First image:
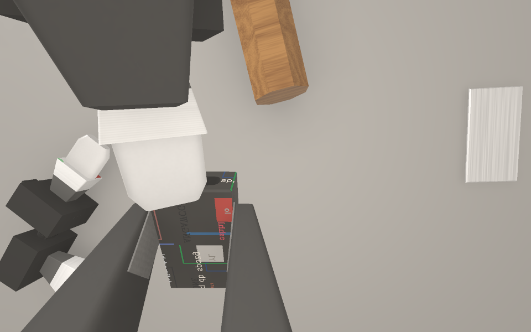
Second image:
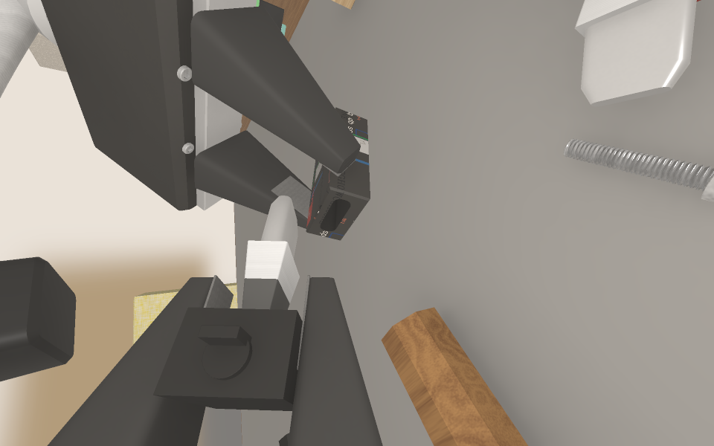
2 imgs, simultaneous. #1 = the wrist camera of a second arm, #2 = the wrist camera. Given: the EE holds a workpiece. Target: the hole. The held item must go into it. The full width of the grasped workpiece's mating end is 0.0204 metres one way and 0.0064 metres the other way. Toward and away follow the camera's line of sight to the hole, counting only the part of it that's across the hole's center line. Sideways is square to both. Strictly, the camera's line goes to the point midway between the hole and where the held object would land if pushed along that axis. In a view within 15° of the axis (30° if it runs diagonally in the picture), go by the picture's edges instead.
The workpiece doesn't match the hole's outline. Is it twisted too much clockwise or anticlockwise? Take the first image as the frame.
anticlockwise

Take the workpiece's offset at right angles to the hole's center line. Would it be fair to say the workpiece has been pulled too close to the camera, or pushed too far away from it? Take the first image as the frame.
pulled

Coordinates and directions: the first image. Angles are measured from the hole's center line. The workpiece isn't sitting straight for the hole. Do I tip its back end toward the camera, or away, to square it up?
Away

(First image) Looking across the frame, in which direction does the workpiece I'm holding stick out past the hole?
To the left.
